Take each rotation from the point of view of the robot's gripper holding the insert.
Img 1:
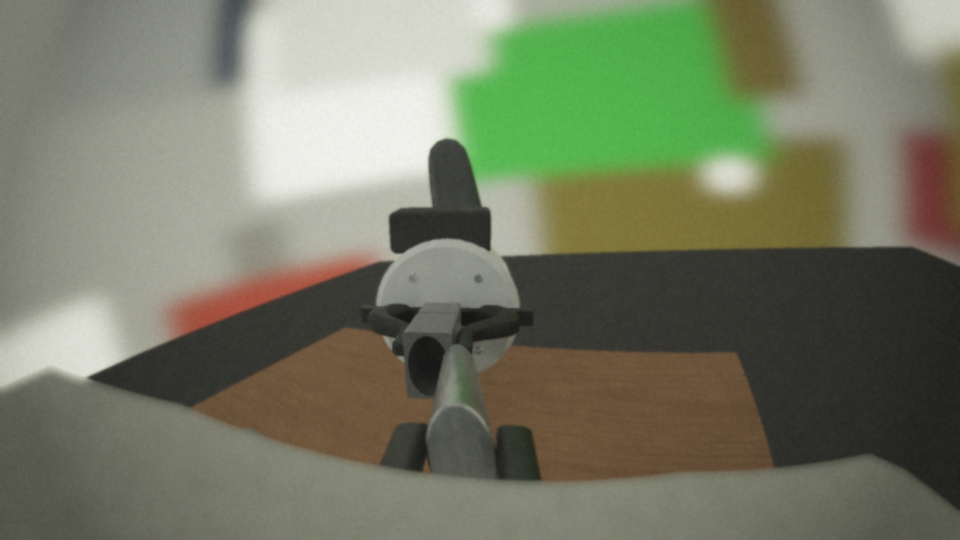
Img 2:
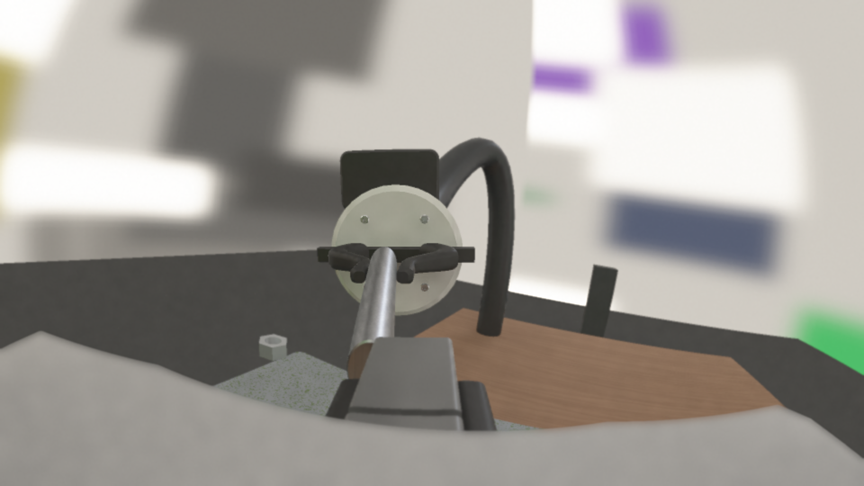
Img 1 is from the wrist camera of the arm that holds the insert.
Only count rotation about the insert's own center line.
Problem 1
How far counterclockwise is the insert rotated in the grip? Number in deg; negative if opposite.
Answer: 9

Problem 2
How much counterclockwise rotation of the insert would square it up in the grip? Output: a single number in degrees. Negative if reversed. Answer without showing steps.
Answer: -9
